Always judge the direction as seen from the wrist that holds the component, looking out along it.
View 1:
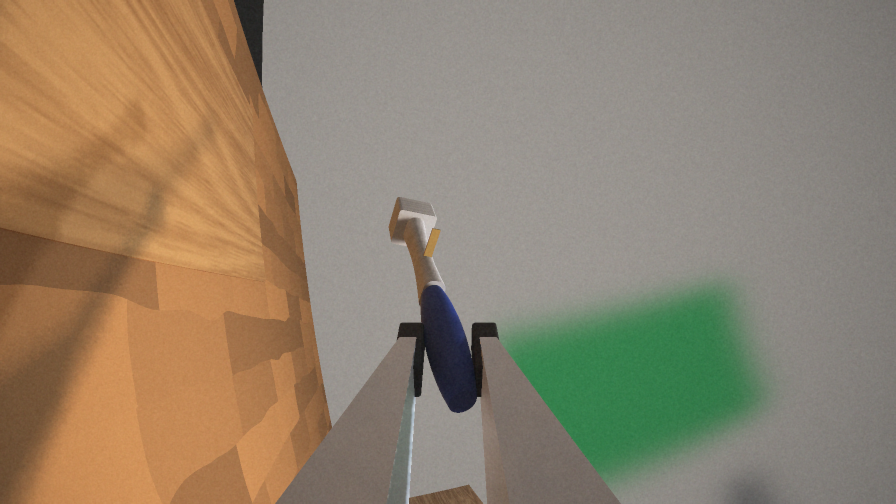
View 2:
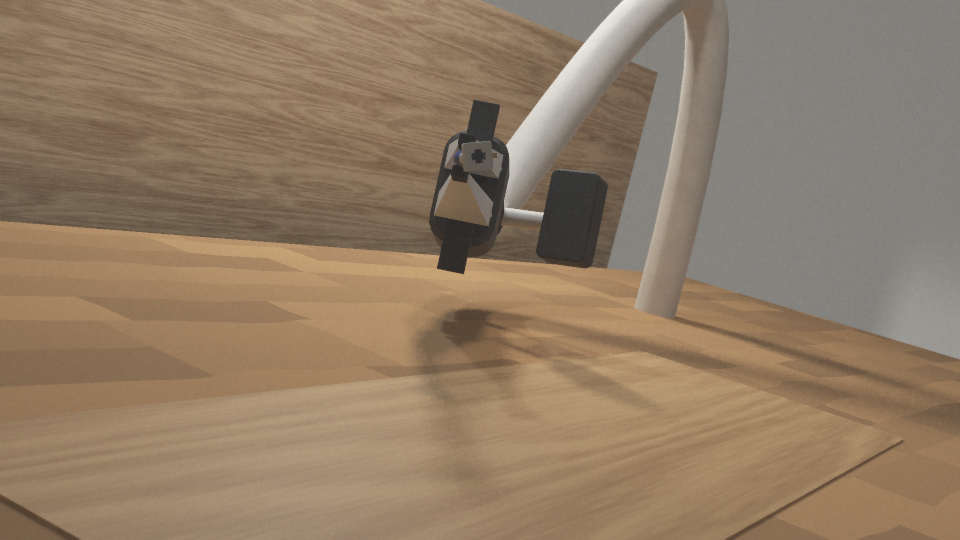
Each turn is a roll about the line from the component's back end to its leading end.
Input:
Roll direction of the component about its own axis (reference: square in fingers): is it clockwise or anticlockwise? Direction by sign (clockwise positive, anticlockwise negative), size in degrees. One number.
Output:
+18

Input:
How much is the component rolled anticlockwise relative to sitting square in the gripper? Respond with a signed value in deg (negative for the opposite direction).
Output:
-18
